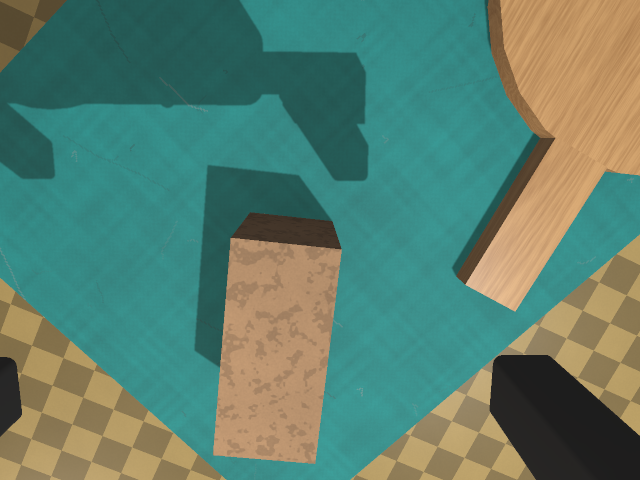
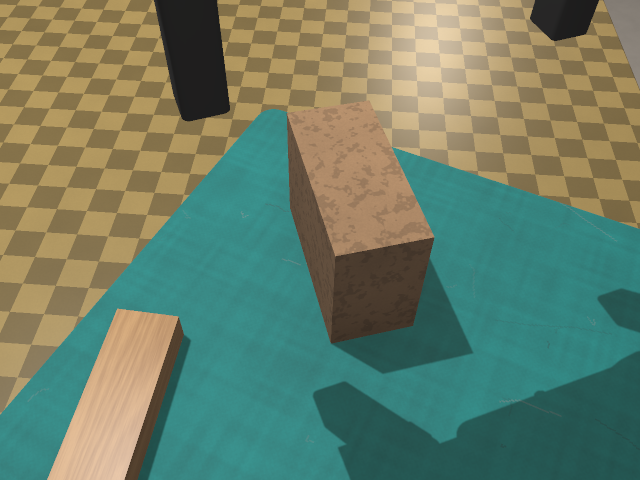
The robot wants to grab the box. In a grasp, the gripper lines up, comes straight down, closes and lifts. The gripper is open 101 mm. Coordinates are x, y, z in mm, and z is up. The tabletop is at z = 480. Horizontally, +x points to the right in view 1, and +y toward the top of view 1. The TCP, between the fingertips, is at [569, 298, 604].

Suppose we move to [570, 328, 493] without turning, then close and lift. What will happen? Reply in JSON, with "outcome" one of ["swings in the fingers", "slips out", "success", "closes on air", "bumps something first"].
{"outcome": "closes on air"}

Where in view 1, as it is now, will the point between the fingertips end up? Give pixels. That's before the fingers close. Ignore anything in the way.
[283, 195]

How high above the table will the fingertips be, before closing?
13 mm

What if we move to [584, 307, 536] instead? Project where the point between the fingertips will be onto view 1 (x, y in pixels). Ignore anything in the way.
[317, 270]

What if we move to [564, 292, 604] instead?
[233, 413]
